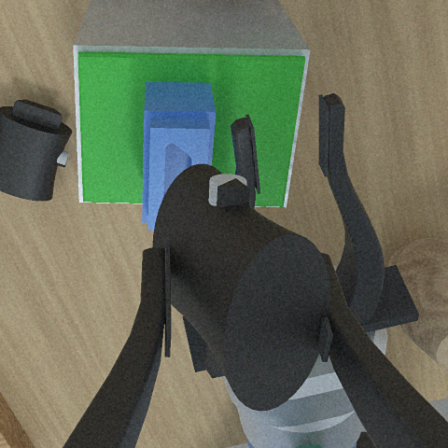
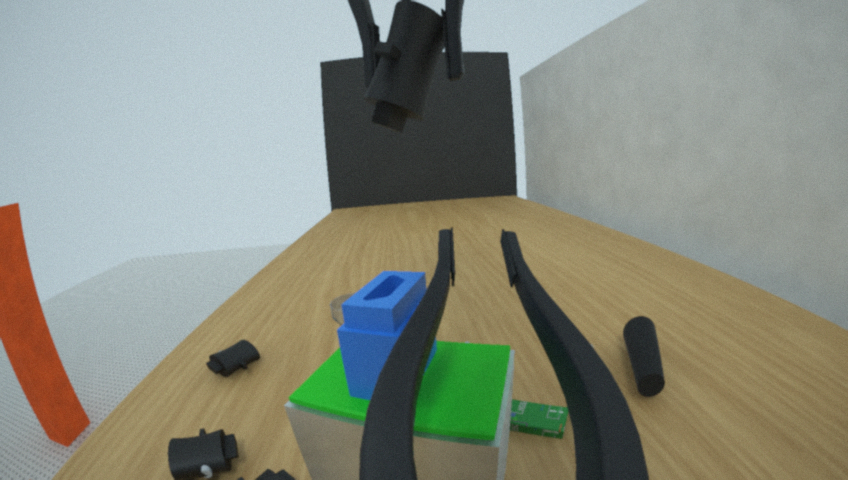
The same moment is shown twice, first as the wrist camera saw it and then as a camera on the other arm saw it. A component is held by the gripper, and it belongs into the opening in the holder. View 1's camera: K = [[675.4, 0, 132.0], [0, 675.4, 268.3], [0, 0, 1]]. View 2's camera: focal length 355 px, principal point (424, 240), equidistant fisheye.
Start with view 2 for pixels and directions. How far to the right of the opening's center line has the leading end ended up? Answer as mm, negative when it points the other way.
6
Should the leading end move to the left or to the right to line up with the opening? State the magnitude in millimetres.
left, 6 mm
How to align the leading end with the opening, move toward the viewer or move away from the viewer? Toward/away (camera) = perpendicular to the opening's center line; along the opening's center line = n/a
toward
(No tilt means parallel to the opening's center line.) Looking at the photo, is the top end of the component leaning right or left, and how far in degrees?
Right, 20°
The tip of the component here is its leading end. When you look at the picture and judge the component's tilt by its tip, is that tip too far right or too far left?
The tip is too far left.
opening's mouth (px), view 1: (177, 182)
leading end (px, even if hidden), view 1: (183, 228)
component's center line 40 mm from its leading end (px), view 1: (268, 319)
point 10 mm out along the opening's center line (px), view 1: (178, 197)
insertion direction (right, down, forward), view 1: [0.04, -0.55, 0.83]
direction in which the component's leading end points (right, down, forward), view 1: [-0.30, -0.44, 0.85]
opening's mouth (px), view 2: (387, 287)
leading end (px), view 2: (389, 128)
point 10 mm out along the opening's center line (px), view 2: (384, 259)
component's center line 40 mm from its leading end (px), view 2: (421, 28)
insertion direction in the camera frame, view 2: [0.07, 0.97, 0.23]
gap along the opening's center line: 54 mm
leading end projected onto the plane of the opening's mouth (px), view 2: (401, 272)
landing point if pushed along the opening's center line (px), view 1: (178, 134)
